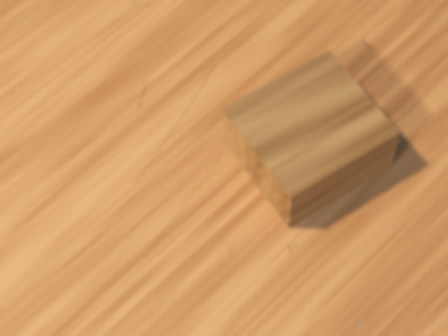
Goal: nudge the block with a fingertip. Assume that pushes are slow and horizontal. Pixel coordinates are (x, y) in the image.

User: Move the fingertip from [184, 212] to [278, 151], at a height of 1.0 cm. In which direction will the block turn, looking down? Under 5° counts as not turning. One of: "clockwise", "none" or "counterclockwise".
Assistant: none
